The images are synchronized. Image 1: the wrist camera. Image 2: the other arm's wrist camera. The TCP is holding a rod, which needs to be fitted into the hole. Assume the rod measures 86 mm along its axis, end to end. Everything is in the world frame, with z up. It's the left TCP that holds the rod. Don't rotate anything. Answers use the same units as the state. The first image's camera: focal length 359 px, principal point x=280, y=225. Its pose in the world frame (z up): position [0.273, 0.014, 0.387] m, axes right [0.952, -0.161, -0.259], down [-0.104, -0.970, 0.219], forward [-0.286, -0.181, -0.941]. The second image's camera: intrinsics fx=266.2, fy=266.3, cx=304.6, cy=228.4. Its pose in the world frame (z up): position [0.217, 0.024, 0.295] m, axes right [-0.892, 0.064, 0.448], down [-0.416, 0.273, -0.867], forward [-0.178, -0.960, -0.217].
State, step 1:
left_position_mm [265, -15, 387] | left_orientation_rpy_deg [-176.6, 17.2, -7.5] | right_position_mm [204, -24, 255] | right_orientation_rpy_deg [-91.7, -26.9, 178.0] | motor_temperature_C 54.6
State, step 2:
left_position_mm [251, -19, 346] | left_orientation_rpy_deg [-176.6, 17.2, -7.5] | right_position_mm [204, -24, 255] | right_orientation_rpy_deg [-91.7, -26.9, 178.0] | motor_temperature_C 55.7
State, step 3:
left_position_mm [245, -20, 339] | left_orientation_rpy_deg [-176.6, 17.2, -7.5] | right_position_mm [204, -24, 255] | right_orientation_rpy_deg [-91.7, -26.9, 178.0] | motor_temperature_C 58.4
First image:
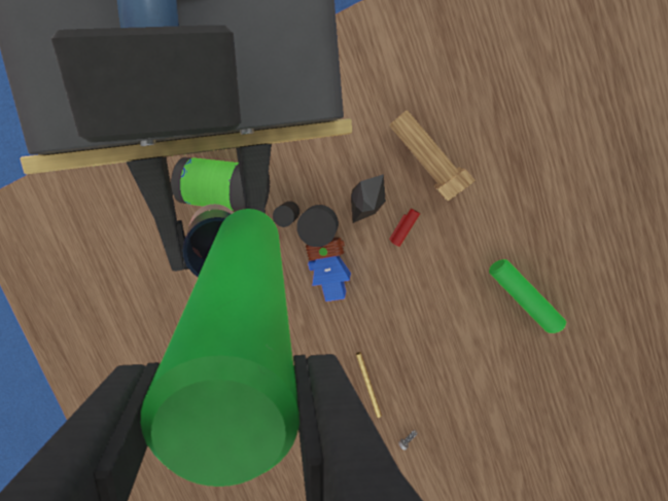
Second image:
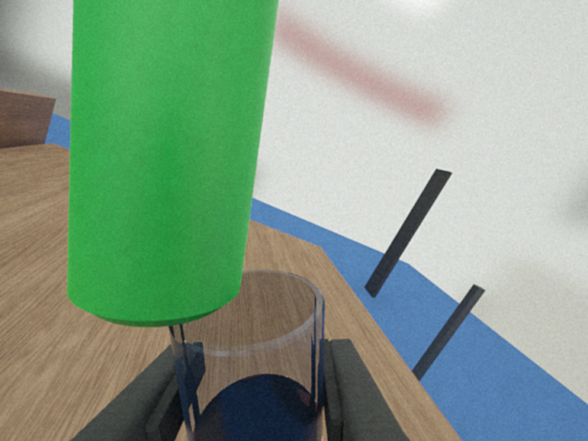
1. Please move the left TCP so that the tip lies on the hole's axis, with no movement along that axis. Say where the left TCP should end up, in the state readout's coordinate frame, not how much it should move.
[234, -24, 344]
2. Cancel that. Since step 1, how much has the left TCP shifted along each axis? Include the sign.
[-20, -5, -48]
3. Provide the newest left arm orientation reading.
[-176.6, 17.2, -7.5]
